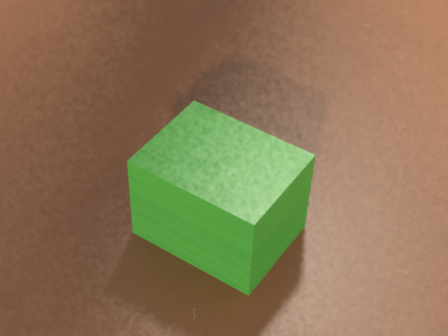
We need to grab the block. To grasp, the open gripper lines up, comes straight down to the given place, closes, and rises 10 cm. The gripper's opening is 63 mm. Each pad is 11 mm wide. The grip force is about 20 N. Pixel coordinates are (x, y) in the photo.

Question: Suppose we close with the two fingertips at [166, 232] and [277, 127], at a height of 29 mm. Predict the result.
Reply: It's held firmly, and lifts cleanly.
